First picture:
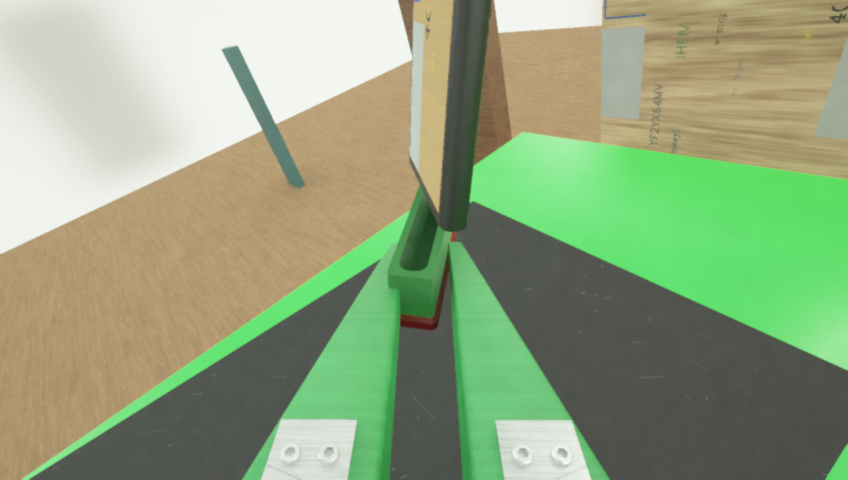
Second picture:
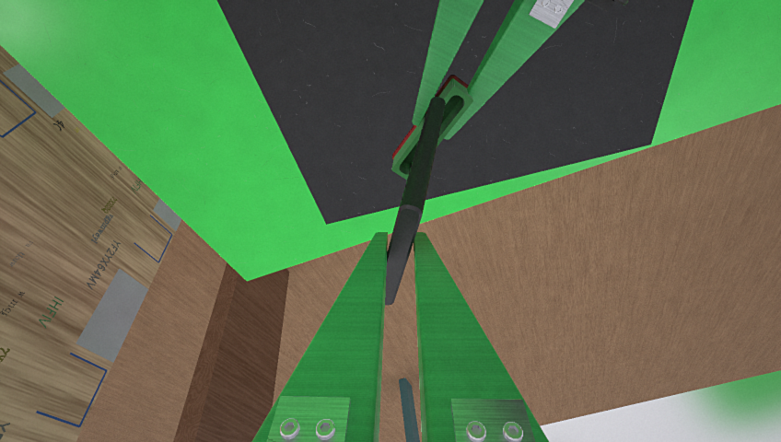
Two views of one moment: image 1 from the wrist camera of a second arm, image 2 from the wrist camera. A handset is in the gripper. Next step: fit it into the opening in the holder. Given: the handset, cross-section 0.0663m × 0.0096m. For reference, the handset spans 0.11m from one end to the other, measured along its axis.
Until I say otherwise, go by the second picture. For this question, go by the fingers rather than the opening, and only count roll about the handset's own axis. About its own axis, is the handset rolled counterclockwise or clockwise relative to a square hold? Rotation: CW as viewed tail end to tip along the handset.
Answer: clockwise

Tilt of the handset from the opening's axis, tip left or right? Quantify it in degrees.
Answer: 7 degrees right

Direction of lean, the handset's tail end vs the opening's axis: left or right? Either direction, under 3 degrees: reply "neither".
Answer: left

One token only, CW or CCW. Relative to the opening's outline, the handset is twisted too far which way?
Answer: CCW

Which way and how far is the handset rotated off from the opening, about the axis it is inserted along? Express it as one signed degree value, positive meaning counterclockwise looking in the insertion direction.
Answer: +22°

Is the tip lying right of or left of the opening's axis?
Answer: left

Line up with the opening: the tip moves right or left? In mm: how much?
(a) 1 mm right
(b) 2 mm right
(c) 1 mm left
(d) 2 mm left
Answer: b

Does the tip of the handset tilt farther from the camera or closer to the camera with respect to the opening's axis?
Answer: closer

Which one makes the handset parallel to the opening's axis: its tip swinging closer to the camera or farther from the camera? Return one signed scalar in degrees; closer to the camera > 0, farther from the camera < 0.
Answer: -5
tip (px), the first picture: [433, 191]
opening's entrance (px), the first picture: [428, 215]
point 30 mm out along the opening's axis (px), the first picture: [426, 147]
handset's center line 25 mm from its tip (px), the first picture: [437, 127]
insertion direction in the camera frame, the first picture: [0.02, 0.78, 0.63]
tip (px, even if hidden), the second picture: [426, 143]
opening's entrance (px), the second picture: [429, 137]
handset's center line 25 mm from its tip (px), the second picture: [421, 163]
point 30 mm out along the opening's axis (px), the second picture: [429, 155]
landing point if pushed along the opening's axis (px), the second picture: [426, 137]
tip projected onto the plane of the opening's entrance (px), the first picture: [433, 213]

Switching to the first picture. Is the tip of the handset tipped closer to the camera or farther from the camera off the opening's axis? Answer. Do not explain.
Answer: closer

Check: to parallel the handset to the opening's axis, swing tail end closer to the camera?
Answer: yes
